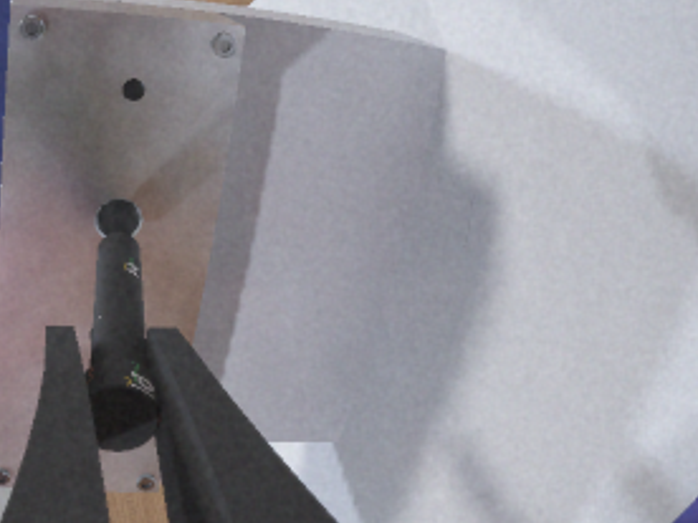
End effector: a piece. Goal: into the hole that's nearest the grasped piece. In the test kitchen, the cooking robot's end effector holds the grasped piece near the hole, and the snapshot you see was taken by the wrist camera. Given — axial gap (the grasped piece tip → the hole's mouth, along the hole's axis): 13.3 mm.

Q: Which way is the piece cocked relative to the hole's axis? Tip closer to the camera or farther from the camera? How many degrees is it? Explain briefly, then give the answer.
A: If it were straight, the piece would be seen about 26° from end-on
It's seen about 24° from end-on
Its tail end leans 26 - 24 = 2° closer to the camera, so its tip points farther from the camera
Answer: Farther, 2°
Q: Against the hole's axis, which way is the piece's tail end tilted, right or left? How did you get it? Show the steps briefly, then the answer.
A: Tip at (118, 251)
50 mm back along its center line: (118, 353)
If it were straight, that would be at (147, 355)
The difference has a component of 26.9 px left
At about 4.94 px/mm, that's 26.9 / 4.94 = 5.4 mm
Its tail end leans asin(5.4 / 50) = 6° that way, so its tip points right
Answer: Left
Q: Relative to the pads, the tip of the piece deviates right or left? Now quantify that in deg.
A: Right, 7°
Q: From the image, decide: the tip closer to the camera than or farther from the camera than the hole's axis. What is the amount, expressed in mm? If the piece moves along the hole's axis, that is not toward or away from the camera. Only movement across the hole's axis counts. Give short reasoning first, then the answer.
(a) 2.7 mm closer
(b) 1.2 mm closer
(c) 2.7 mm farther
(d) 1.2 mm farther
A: Tip at (118, 251), hole at (118, 220)
Gap along the axis ≈ 13.3 mm
Pushed straight in, it lands at (113, 231)
Its miss has a component of 8.9 px farther from the camera
Scale that way ≈ 3.32 px/mm
Offset = 8.9 / 3.32 = 2.7 mm
Answer: c
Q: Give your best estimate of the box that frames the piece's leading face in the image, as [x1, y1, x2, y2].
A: [97, 231, 140, 271]
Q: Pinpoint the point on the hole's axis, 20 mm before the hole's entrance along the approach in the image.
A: (128, 251)
